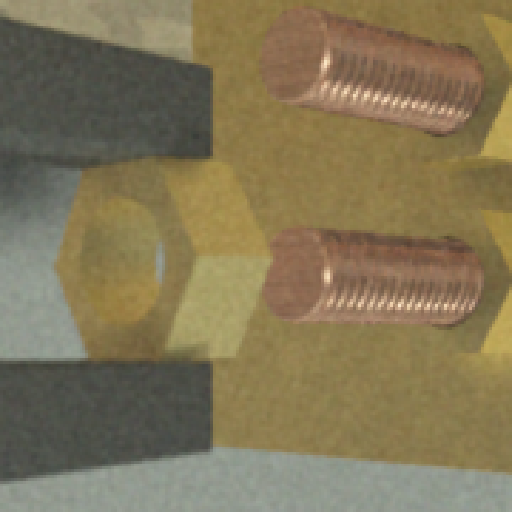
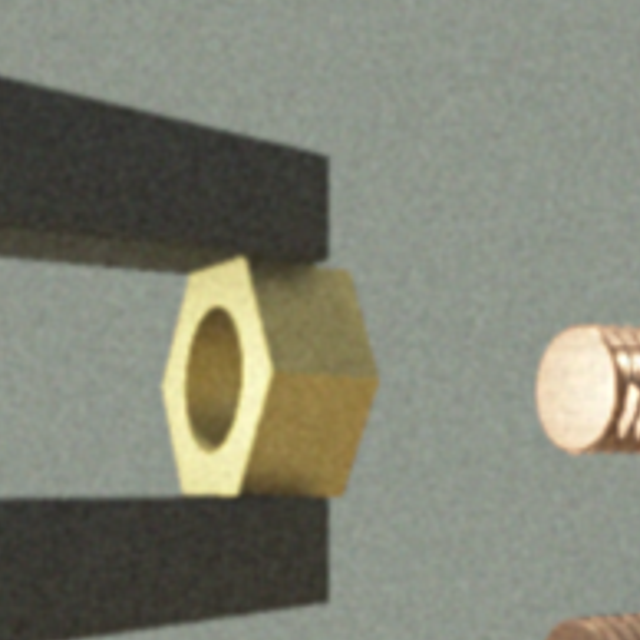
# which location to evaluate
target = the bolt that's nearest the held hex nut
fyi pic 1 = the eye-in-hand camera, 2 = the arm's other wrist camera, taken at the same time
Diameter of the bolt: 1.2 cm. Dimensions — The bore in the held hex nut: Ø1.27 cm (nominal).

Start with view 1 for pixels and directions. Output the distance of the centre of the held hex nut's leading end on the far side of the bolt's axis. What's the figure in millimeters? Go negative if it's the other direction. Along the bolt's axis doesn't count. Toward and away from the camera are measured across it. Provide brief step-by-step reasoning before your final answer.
View 1: leading end at (197,262), bolt at (291,274)
View 2: leading end at (317,387), bolt at (574,389)
Let g be the gap along the axis, d the offset away from view 1's camera, and s the offset downward in view 1
s ≈ -0.7 mm
In view 1 it looks 9.8 mm out along the axis: 0.68 g + 0.73 d = 9.8
In view 2 it looks 22.2 mm out along the axis: 0.78 g - 0.63 d - 0.01 s = 22.2
Solving: g = 22.4 mm, d = -7.5 mm
Final answer: -7.5
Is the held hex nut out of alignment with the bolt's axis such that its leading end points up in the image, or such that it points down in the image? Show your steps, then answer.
Leading end at (197,262)
10 mm back along its center line: (122,262)
If it were straight, that would be at (122,258)
The difference has a component of 3.7 px down in the image
At about 10.24 px/mm, that's 3.7 / 10.24 = 0.4 mm
Its tail end leans asin(0.4 / 10) = 2° that way, so its leading end points up in the image
Final answer: Up
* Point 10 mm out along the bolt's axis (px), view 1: (232,271)
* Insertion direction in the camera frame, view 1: [0.75, 0.00, 0.66]
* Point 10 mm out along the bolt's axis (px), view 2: (483,386)
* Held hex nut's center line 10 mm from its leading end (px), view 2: (214,379)
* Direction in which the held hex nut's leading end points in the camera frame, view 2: [0.89, 0.04, 0.45]
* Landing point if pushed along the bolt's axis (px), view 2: (524,394)
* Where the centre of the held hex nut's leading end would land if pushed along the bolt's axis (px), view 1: (339,271)
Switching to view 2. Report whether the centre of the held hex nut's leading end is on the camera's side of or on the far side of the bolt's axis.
Far side
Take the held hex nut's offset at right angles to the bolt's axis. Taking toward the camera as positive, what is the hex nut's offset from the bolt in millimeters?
-7.5 mm
